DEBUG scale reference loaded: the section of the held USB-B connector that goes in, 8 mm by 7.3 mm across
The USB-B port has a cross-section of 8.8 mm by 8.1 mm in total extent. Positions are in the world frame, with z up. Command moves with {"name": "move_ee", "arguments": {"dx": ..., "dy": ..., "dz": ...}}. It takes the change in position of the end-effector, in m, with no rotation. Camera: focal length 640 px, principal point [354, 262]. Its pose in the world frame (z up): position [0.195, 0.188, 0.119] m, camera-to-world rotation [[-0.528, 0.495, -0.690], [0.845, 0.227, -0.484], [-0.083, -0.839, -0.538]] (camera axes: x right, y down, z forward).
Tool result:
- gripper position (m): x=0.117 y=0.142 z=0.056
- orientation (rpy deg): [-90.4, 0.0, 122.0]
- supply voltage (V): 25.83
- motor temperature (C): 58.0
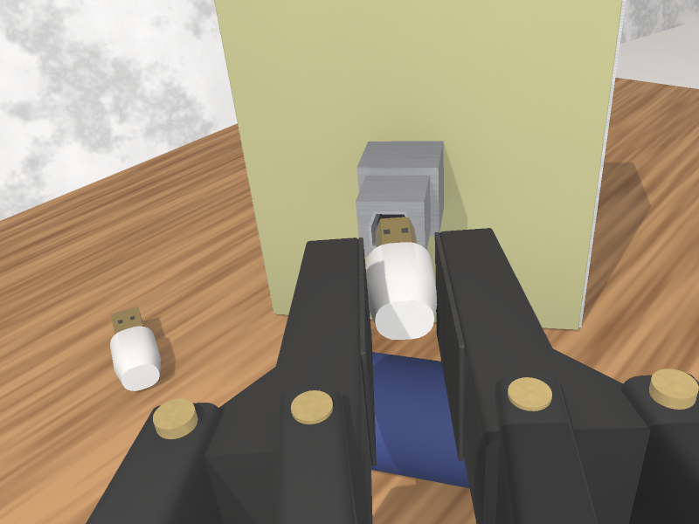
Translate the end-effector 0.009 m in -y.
{"name": "move_ee", "arguments": {"dx": 0.000, "dy": -0.009, "dz": 0.000}}
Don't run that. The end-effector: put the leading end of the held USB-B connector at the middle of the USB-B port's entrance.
{"name": "move_ee", "arguments": {"dx": -0.007, "dy": -0.005, "dz": -0.004}}
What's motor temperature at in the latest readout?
58.0 C
